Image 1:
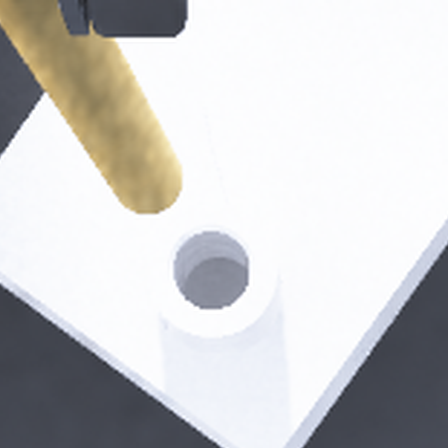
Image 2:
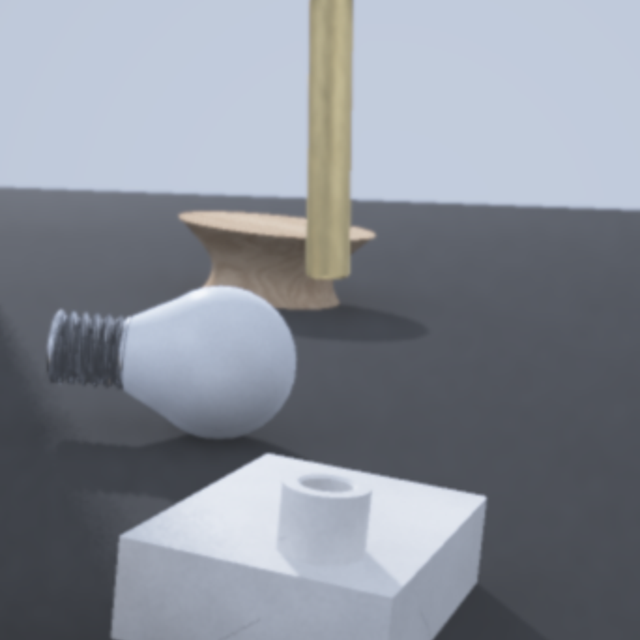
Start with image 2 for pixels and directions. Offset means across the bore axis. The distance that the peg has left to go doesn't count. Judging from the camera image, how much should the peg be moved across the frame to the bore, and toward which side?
2.9 mm toward the right
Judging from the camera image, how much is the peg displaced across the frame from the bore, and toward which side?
2.9 mm toward the left
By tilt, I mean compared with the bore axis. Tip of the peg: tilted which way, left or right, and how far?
5° to the right
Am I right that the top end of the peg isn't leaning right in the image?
Yes
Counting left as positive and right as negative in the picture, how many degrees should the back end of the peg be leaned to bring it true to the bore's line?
-5°
